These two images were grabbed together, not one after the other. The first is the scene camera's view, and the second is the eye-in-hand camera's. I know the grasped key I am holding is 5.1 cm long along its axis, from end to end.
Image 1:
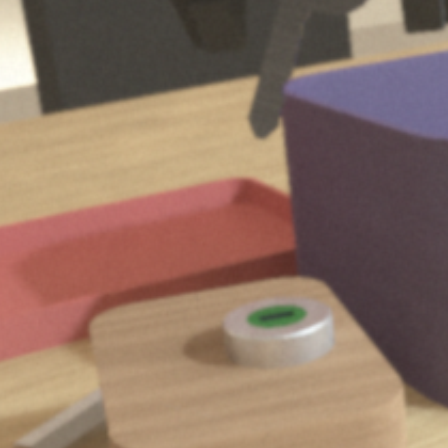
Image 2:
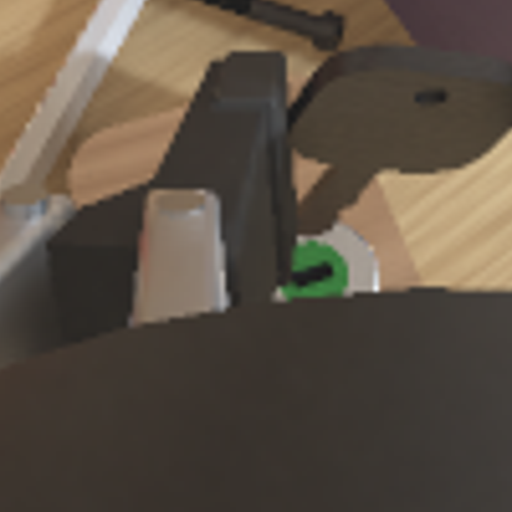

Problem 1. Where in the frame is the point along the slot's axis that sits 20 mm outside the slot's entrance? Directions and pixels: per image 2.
[305, 248]
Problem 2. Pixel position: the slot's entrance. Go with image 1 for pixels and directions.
[276, 316]
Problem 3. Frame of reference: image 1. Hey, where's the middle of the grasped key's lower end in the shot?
[260, 138]
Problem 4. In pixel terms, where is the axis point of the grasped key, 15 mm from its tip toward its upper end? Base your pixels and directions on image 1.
[282, 60]
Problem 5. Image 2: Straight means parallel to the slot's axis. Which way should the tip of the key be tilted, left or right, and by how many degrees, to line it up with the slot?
Right, 21 degrees
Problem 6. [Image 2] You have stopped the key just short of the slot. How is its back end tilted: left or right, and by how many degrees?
Right, 21°
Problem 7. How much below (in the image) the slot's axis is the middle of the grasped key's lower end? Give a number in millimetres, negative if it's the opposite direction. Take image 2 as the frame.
1.1
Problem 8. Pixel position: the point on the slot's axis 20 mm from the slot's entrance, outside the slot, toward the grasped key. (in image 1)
[265, 221]
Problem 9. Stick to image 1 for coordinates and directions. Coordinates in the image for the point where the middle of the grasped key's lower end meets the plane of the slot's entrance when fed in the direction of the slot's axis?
[281, 318]
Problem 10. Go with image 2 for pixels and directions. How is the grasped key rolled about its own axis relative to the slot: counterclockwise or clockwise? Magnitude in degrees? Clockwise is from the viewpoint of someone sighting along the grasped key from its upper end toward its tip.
Can't tell exactly from this view: probably between 34° clockwise and 1° counterclockwise. A closer look or another angle would help.
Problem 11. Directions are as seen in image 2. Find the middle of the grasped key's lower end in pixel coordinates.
[305, 229]
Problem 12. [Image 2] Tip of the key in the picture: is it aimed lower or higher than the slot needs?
lower
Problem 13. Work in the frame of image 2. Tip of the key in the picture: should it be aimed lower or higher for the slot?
higher
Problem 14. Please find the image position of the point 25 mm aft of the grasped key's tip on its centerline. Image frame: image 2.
[366, 159]
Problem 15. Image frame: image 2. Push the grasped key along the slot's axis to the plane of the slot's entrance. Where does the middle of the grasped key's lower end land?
[318, 281]
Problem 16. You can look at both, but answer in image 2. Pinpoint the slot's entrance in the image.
[312, 275]
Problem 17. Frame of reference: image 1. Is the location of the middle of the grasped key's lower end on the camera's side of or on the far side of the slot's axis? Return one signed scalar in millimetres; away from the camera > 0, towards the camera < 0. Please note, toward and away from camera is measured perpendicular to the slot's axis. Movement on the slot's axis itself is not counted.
-1.3
